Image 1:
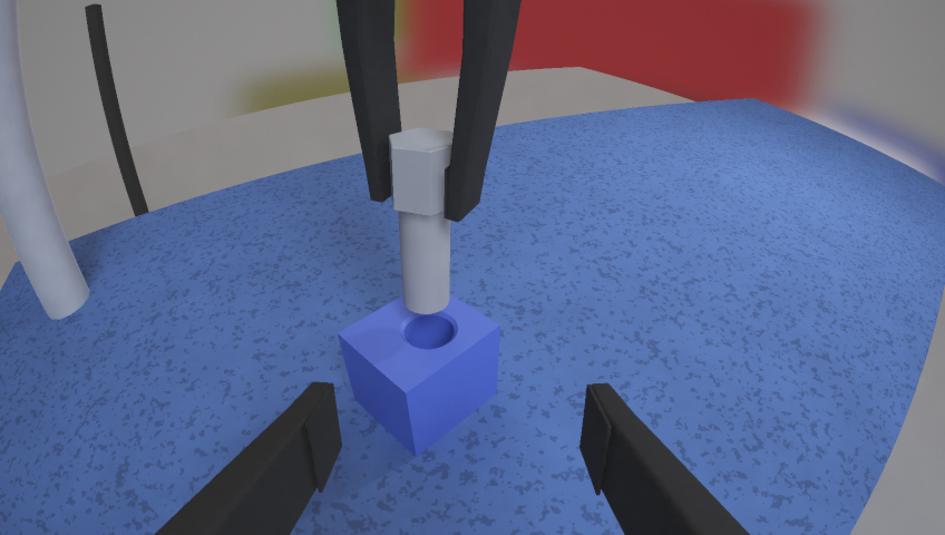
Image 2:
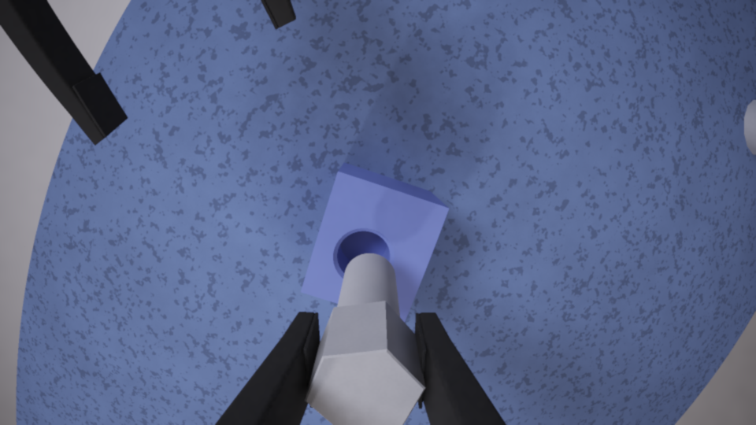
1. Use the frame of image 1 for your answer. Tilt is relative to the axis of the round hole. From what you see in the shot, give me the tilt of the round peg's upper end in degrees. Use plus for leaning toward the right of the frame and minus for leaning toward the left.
2°

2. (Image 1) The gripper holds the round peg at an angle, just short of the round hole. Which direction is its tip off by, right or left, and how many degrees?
Left, 2 degrees

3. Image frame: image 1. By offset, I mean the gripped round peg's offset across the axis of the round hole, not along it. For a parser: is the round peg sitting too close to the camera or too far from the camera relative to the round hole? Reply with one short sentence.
It is too far from the camera.
